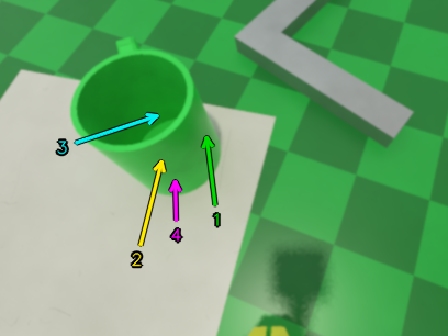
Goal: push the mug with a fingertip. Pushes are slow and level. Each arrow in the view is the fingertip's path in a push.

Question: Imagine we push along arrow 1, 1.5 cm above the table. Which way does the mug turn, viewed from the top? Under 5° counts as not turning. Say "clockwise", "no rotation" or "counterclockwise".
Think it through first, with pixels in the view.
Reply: The push goes from [215, 204] to [206, 137].
In the view, it goes mostly up.
The center of mass is at [160, 127]. Projected to the push's height, it's at [169, 140].
The push's line passes right of the center of mass.
Pushing up, right of the center of mass, turns it counterclockwise.
Answer: counterclockwise
